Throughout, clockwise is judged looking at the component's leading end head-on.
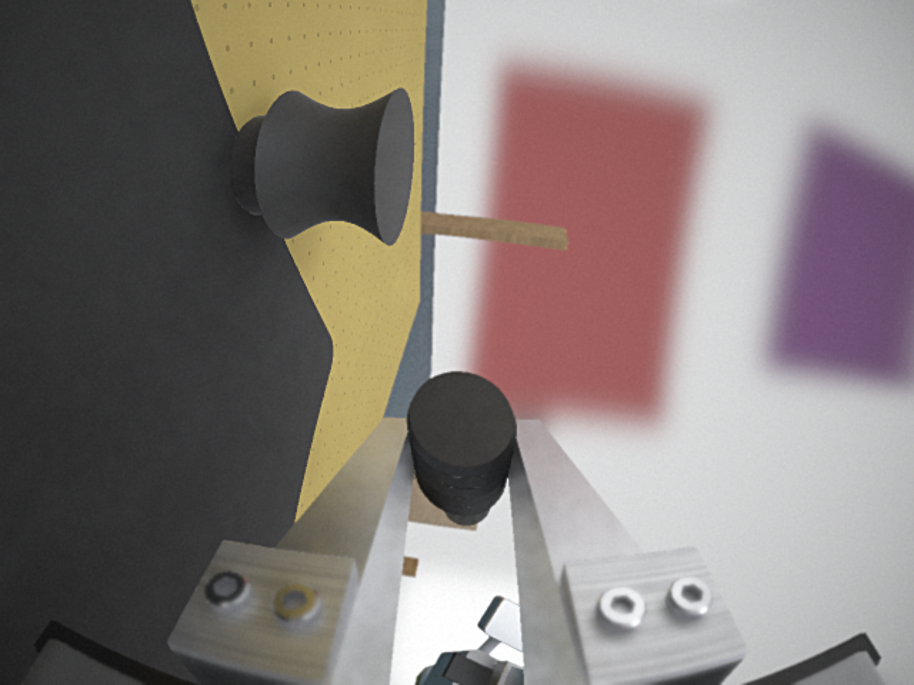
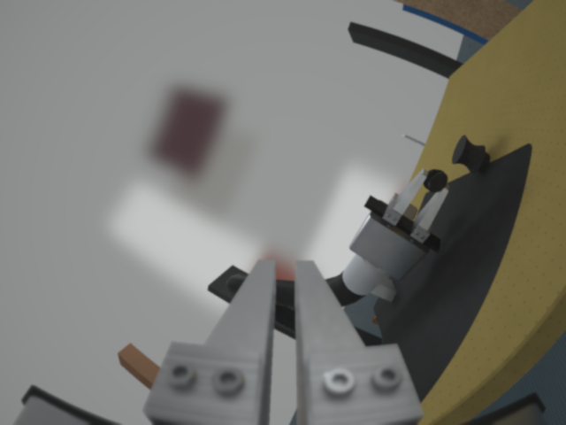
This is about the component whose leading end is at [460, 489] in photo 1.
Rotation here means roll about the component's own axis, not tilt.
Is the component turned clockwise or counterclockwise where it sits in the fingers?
Clockwise
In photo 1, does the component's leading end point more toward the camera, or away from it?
Away
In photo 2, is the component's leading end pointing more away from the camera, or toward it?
Toward
